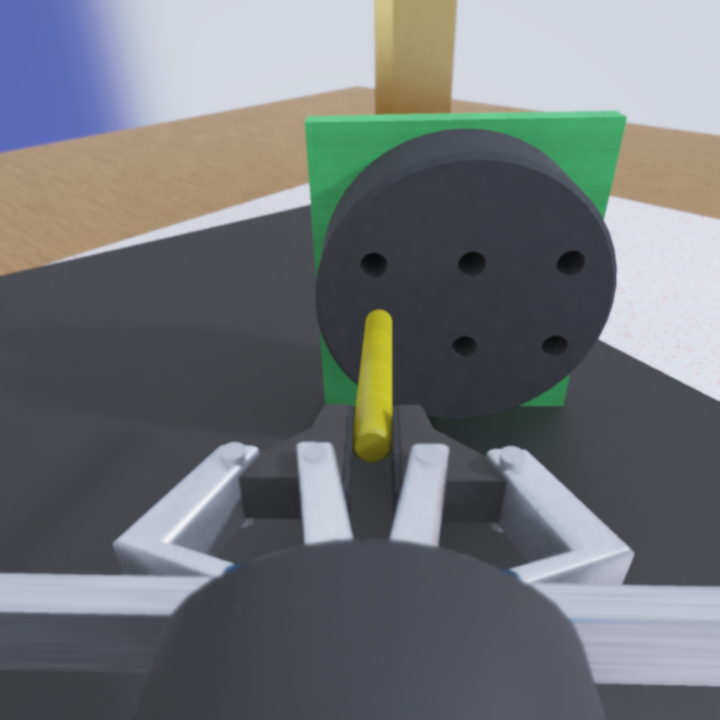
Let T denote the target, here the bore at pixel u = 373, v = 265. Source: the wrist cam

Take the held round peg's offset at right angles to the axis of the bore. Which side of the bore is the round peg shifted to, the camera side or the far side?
The far side, 13.9 mm.
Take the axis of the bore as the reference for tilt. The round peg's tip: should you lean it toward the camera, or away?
toward
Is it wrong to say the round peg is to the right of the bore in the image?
No
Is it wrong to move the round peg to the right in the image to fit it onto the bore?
Yes
